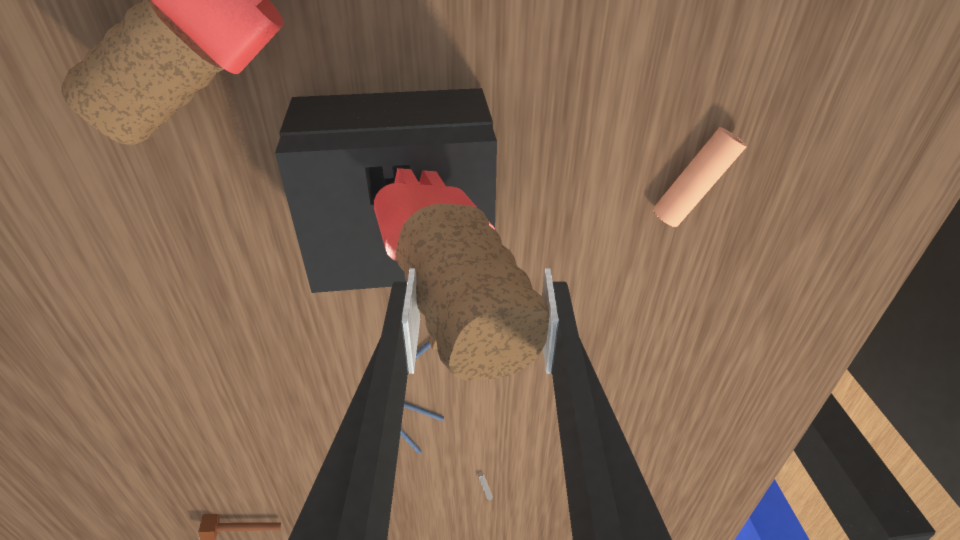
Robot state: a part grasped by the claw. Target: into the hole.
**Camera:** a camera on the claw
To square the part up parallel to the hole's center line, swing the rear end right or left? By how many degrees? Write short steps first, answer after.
Tip at (412, 186)
50 mm back along its center line: (469, 287)
If it were straight, that would be at (417, 293)
The difference has a component of 51.7 px right
At about 4.04 px/mm, that's 51.7 / 4.04 = 12.8 mm
Its rear end leans asin(12.8 / 50) = 15° that way, so its tip points left
Final answer: Left, 15°
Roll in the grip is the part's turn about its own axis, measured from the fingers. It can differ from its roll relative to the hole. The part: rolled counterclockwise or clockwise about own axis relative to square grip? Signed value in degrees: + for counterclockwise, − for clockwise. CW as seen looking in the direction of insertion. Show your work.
Across its tip, its midline runs from (393, 185) to (430, 188)
Square in the fingers, that would run from (393, 190) to (430, 183)
So it's rolled about 17° clockwise
Final answer: -17
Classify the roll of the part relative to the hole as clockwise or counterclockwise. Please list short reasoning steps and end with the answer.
Across its tip, its midline runs from (393, 185) to (430, 188)
Matched to the hole, that would run from (393, 190) to (430, 183)
So it's rolled about 17° clockwise
Final answer: Clockwise
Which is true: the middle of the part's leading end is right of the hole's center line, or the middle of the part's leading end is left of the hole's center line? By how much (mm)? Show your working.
Tip at (412, 186), hole at (389, 185)
Gap along the axis ≈ 2.0 mm
Pushed straight in, it lands at (412, 183)
Its miss has a component of 22.5 px right
Scale that way ≈ 3.2 px/mm
Offset = 22.5 / 3.2 = 7.0 mm
Final answer: Right, 7.0 mm
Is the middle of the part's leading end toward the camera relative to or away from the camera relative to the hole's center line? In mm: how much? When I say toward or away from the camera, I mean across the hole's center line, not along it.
Toward, 0.7 mm
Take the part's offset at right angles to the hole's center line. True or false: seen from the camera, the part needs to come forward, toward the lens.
False
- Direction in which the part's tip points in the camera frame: [-0.37, -0.61, 0.70]
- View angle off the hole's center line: 31°
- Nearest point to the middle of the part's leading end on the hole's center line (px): (389, 188)
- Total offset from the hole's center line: 7.1 mm
